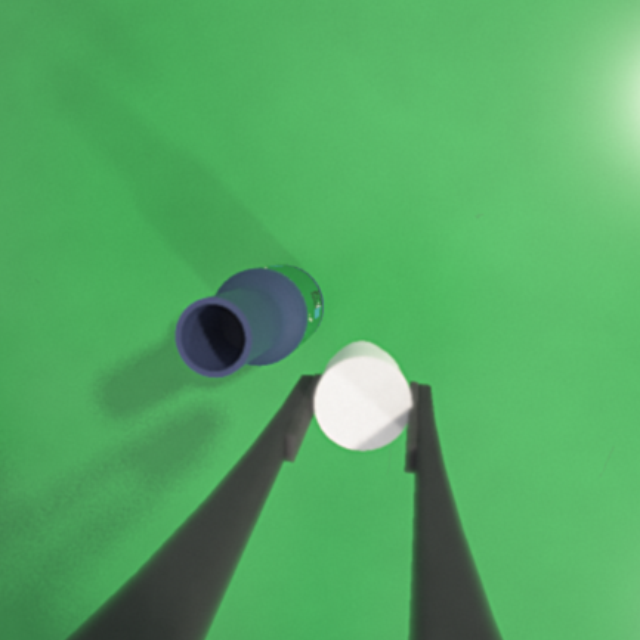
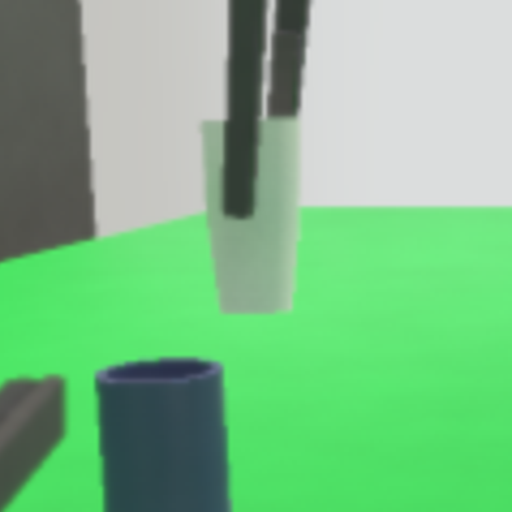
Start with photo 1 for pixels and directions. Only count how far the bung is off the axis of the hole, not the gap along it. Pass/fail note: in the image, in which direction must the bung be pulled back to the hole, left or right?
Left

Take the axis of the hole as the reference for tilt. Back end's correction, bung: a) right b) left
b

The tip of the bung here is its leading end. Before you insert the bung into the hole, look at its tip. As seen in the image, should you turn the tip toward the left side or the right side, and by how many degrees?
The right side, 5 degrees

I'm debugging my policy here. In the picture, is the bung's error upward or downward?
Downward
